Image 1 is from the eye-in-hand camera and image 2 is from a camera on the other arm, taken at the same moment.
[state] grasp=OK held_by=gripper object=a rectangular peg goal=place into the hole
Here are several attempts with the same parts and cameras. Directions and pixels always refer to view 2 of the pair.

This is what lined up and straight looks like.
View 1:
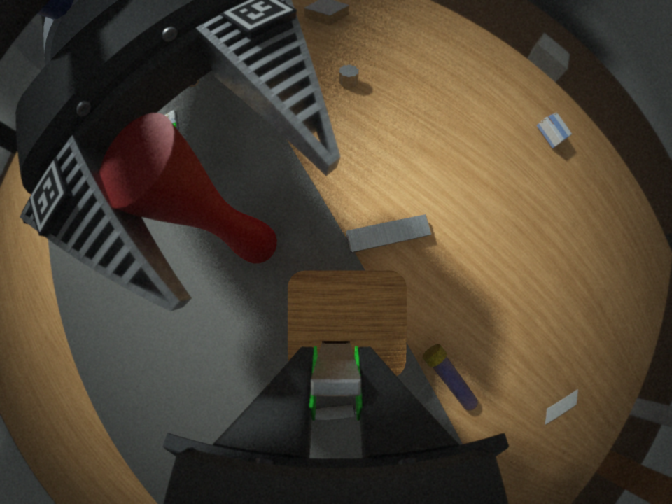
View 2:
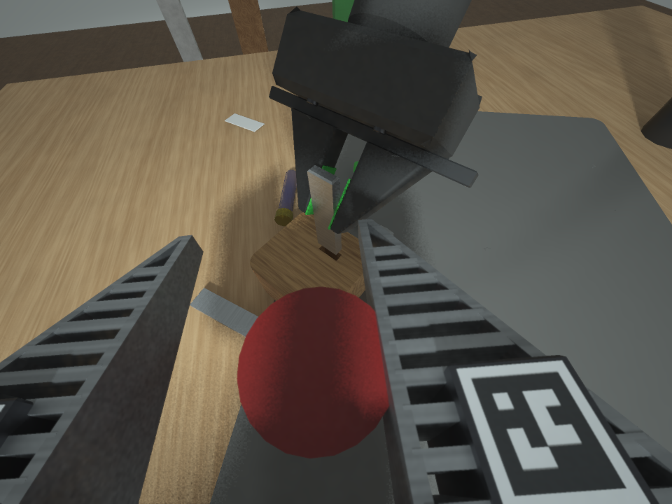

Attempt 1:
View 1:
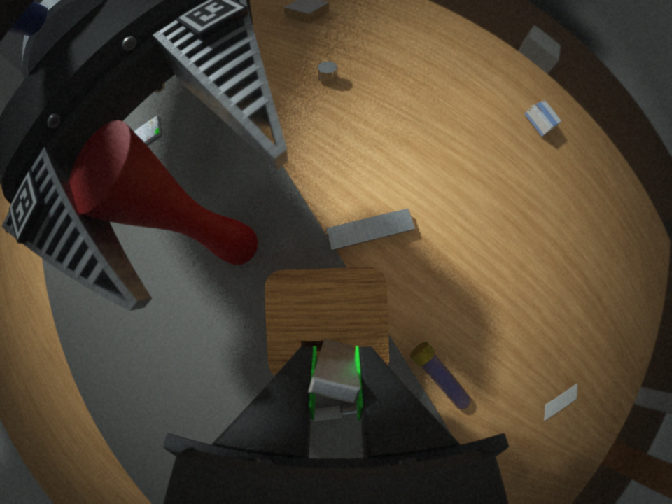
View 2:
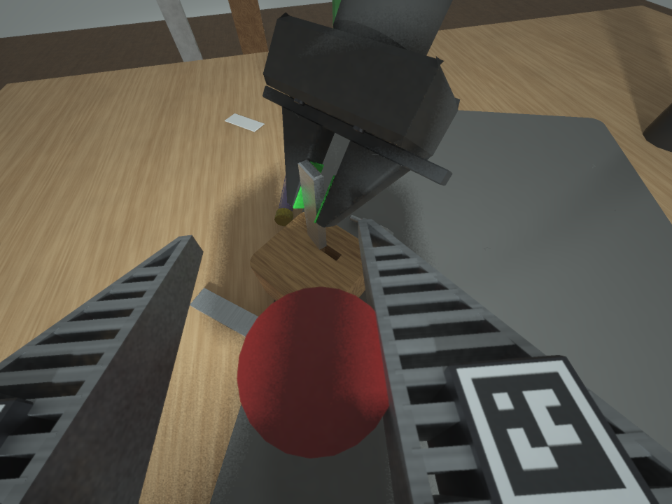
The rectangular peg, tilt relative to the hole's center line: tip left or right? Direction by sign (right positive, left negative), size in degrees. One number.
-2
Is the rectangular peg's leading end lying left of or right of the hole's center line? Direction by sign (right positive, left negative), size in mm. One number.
-7.5
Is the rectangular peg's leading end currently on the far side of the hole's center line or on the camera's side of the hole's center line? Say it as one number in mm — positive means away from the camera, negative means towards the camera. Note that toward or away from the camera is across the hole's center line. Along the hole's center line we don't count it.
8.1
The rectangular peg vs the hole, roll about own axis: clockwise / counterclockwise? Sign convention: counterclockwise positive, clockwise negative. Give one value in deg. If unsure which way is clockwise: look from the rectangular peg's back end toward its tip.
-17
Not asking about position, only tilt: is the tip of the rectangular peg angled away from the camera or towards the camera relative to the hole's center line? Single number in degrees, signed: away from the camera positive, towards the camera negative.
0
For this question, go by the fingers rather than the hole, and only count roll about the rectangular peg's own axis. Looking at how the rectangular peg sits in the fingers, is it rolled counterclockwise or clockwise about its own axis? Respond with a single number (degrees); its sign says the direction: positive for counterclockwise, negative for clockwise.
-15
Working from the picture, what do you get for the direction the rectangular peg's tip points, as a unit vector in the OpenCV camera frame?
[-0.01, 0.56, 0.83]
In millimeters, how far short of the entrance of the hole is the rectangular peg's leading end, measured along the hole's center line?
2.2 mm

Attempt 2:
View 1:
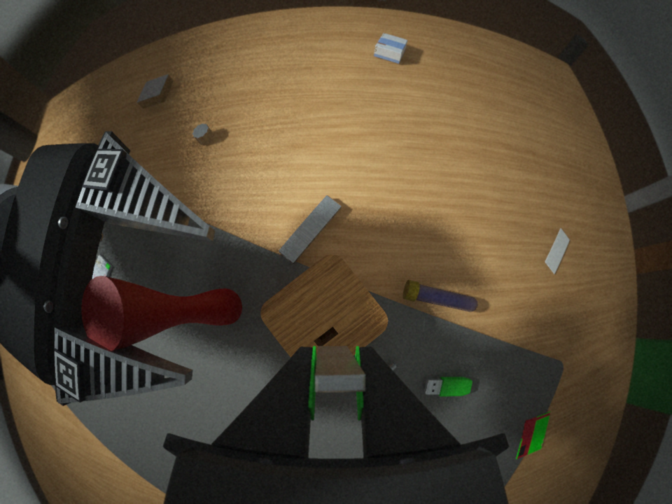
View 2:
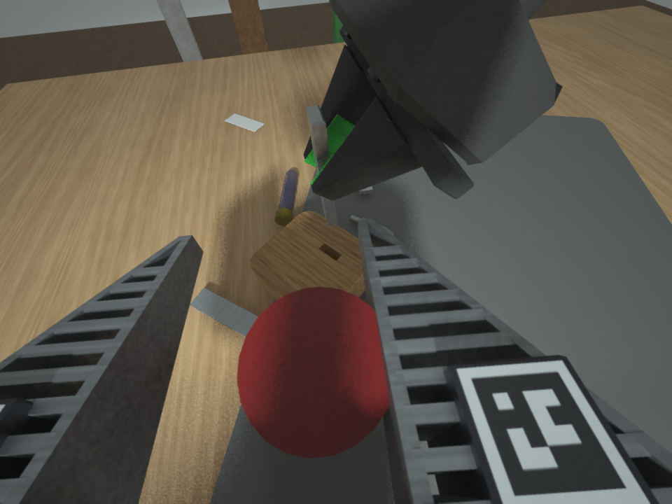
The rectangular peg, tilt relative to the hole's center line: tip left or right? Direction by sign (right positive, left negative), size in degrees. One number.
3
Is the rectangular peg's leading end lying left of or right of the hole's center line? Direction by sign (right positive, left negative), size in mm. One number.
1.7
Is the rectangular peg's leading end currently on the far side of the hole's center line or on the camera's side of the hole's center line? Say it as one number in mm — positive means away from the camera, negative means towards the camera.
4.6
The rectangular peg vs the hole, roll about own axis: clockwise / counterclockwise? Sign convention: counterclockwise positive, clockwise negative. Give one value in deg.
-38
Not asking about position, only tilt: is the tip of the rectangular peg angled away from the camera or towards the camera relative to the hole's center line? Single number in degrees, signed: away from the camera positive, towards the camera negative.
-3
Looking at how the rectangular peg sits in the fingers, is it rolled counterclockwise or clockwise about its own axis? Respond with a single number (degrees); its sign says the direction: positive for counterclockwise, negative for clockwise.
0
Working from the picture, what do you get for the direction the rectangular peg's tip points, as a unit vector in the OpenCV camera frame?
[0.08, 0.59, 0.81]
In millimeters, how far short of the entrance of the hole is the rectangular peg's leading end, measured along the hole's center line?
28.0 mm

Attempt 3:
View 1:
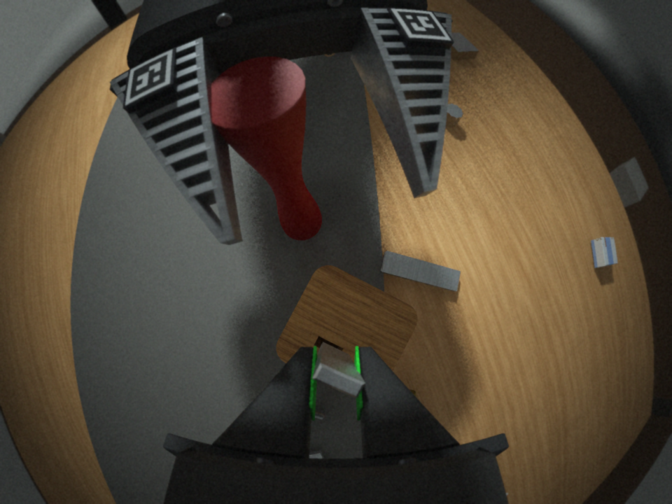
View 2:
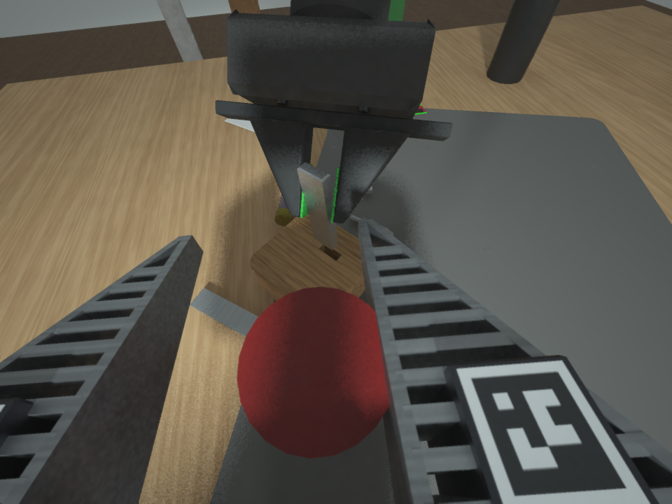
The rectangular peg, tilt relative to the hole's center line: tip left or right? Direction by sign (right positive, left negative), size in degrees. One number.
2
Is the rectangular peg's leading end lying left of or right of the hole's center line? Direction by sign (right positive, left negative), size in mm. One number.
-2.0
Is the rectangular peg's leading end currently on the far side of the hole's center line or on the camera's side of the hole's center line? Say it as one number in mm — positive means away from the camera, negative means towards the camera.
2.2
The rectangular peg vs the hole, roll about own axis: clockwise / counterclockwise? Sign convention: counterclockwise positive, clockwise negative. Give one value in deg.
1
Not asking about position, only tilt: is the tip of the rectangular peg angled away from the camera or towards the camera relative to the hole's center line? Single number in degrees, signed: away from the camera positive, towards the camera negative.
3
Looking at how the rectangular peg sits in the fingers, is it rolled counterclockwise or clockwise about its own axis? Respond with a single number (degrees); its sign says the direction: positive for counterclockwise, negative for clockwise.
-26
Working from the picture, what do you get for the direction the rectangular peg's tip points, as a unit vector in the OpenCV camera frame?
[0.06, 0.51, 0.86]
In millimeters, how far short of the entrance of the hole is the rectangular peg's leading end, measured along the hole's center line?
8.0 mm

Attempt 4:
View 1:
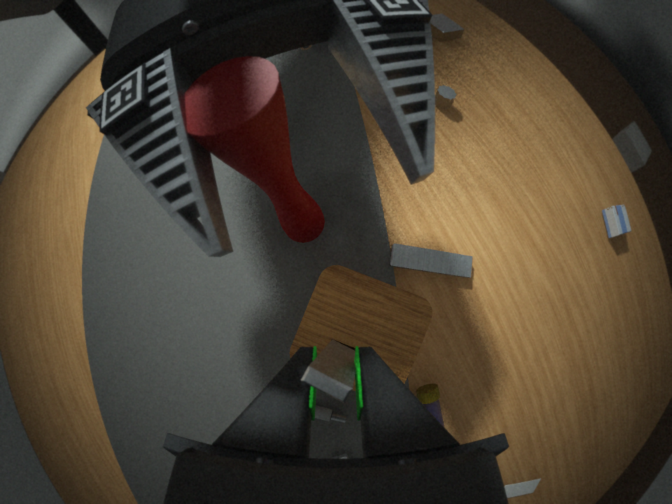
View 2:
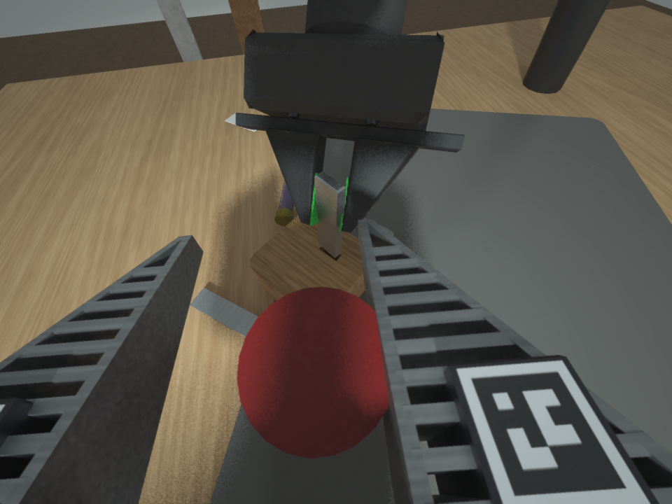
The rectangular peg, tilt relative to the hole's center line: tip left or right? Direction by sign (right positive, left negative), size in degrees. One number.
-3
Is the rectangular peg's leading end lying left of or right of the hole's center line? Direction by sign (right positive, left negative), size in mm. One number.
-0.1
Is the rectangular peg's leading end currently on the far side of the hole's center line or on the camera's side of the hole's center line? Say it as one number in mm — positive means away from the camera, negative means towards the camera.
-0.1
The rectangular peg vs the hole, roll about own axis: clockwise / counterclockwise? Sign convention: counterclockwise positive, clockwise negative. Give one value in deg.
-5
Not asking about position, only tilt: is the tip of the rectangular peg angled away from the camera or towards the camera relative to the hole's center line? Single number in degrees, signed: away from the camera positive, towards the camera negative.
2
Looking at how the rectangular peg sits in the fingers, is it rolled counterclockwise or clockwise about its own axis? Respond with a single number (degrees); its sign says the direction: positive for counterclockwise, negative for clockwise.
-27
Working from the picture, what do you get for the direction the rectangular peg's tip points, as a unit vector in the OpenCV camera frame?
[-0.02, 0.52, 0.86]
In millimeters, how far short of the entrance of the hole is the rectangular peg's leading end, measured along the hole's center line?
3.3 mm
